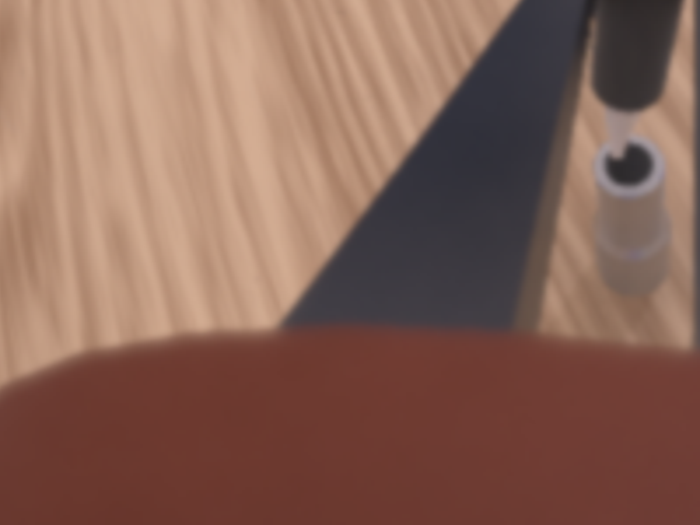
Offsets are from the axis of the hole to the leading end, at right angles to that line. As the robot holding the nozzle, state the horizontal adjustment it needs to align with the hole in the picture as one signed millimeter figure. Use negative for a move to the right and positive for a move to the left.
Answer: -3 mm
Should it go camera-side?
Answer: No.
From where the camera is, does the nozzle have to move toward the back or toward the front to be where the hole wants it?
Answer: back
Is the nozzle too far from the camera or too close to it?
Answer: Too close to the camera, by 1 mm.
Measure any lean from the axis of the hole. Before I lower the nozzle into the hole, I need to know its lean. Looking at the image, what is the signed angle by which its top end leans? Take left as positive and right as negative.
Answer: -6°
